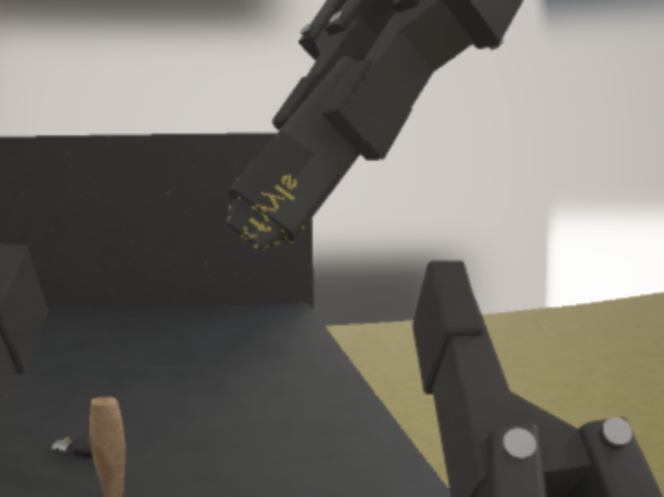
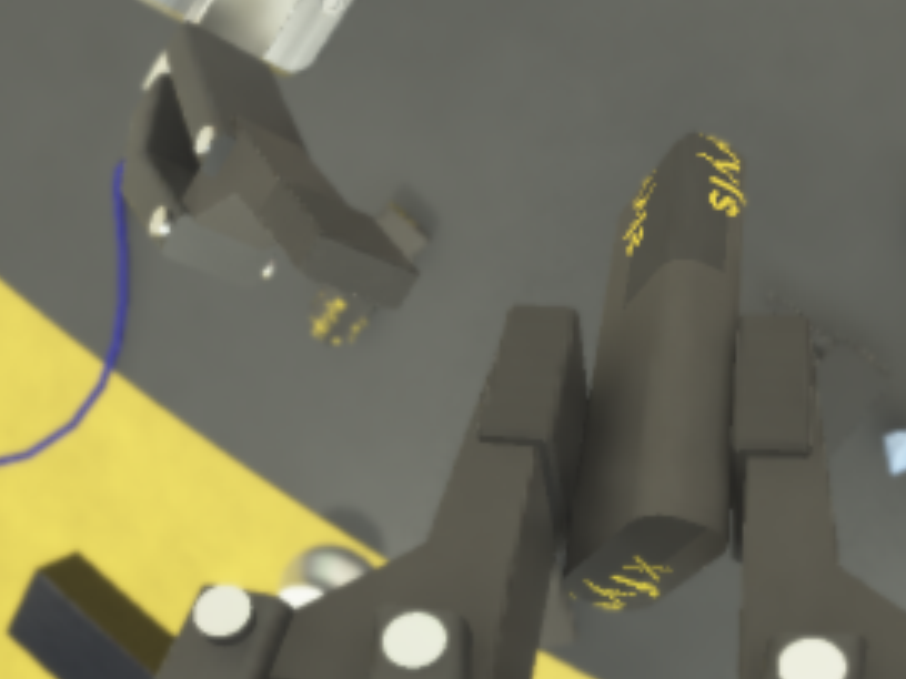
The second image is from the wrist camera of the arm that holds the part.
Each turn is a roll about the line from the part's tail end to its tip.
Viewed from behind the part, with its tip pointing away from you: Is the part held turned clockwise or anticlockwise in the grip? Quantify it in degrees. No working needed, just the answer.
Clockwise, 31.7 degrees
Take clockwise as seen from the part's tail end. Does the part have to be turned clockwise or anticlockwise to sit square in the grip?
Anticlockwise
